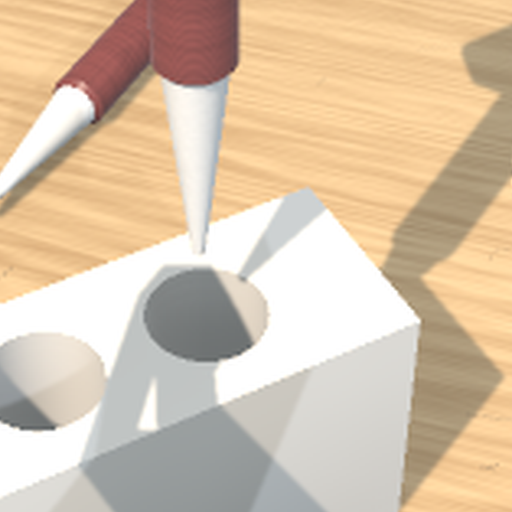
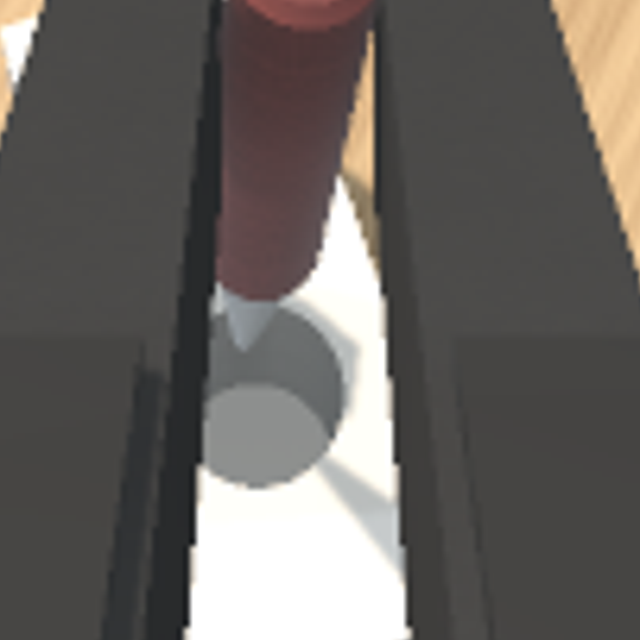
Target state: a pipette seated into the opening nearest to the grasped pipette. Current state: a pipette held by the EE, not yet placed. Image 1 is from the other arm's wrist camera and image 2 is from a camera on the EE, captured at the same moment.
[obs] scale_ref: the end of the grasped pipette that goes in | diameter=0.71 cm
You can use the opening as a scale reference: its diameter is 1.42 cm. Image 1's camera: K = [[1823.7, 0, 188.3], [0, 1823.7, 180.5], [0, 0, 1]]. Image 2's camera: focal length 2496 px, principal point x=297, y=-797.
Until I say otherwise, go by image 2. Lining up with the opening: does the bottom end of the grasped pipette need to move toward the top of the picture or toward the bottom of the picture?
down

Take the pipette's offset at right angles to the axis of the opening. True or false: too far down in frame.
False

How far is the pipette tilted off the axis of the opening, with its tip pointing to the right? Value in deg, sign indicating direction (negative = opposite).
-2

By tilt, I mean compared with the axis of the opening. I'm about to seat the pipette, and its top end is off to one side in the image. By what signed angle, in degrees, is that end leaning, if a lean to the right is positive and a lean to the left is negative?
2°

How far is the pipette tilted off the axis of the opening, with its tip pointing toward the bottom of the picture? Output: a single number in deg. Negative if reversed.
0
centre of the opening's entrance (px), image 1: x=206, y=314
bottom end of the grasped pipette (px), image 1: x=198, y=251
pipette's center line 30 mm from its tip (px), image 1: x=194, y=25
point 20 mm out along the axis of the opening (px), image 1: x=205, y=185
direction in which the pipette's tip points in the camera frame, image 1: [0.02, 0.75, 0.66]
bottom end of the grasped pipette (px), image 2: x=243, y=341
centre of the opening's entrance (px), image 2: x=258, y=394
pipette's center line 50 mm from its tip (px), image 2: x=280, y=118
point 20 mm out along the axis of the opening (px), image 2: x=261, y=324
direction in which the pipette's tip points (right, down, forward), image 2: [-0.06, 0.64, 0.77]
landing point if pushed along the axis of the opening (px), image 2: x=242, y=380
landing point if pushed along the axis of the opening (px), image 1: x=199, y=323
